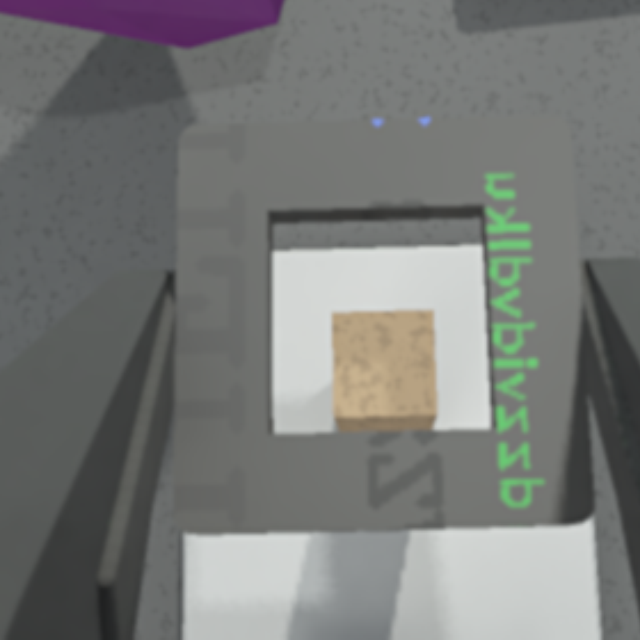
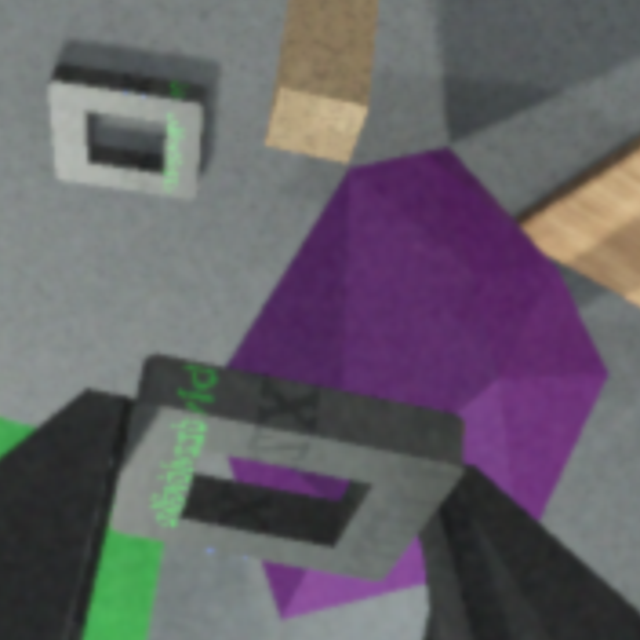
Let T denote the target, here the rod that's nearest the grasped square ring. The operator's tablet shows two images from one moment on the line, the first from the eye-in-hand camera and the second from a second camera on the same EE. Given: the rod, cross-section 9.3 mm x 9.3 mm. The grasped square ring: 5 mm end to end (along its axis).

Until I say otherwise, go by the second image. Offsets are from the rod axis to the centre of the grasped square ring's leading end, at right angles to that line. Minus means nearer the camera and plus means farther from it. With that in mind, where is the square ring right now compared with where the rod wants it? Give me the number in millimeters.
-2 mm
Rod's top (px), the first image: [384, 362]
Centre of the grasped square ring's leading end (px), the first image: [379, 326]
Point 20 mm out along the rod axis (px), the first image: [383, 333]
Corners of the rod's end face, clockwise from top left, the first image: [331, 311], [434, 309], [438, 414], [333, 417]
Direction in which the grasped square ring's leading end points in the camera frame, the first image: [0.01, 0.32, 0.95]
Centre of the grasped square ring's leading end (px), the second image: [278, 452]
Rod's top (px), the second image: [315, 126]
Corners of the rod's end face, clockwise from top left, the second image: [280, 88], [368, 107], [347, 162], [264, 145]
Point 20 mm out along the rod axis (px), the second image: [294, 281]
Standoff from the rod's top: 39 mm
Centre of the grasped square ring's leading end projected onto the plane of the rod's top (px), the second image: [321, 114]
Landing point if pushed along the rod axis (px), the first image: [382, 386]
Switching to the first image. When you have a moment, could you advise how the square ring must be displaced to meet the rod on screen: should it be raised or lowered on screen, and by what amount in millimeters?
Raised, 2 mm
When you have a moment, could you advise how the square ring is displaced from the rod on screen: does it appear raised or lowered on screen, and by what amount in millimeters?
Lowered, 2 mm
